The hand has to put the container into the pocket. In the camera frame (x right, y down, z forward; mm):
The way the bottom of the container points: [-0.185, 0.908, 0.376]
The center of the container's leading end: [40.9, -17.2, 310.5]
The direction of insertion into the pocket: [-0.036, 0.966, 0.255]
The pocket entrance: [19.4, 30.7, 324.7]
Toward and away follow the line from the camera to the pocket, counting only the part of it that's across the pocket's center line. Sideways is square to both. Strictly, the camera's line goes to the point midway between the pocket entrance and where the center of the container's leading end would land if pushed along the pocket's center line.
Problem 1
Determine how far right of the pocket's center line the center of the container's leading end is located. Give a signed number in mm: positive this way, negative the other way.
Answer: 19.7
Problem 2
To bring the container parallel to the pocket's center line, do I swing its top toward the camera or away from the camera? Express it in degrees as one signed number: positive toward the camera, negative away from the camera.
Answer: -7
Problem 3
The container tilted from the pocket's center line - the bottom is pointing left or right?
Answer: left
